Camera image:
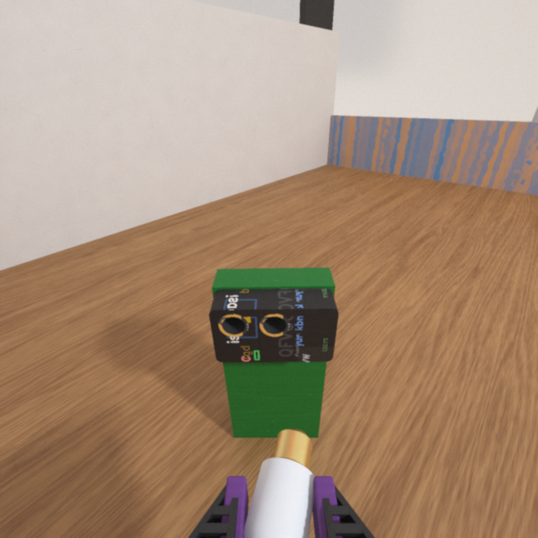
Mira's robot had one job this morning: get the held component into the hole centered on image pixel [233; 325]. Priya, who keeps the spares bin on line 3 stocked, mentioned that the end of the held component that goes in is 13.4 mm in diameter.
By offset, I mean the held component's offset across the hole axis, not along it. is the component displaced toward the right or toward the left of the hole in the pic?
toward the right
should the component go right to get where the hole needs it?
no
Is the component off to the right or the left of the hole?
It's off to the right.
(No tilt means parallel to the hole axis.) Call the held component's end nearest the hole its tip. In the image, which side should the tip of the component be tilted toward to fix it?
Left
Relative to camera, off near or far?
Near
